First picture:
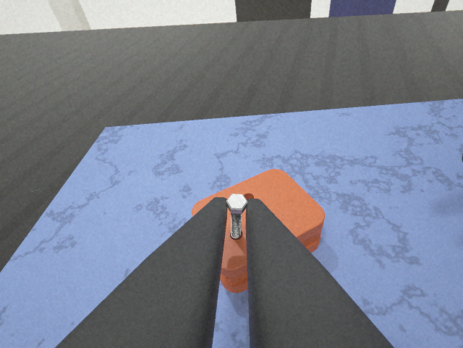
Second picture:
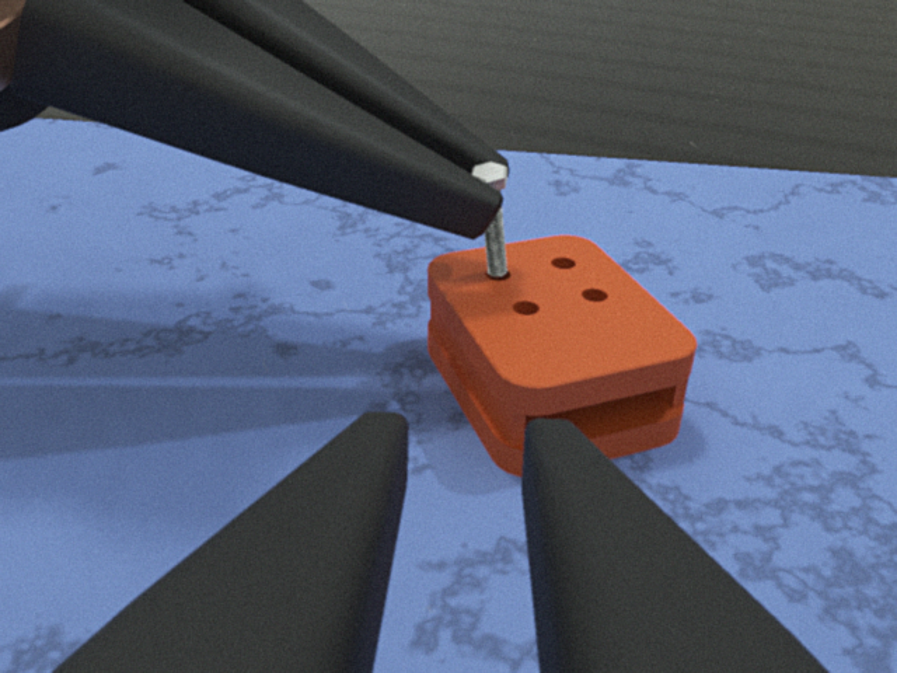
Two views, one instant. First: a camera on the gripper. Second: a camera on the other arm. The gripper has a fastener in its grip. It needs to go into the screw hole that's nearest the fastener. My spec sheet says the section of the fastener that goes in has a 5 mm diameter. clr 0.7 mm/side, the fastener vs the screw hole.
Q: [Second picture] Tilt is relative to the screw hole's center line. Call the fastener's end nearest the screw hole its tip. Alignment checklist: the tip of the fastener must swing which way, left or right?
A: left
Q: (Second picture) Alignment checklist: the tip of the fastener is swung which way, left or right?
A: right
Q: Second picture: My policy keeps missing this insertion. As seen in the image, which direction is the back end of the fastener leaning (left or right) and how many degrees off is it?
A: Left, 6 degrees
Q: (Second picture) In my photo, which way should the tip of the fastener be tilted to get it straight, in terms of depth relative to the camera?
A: Toward the camera
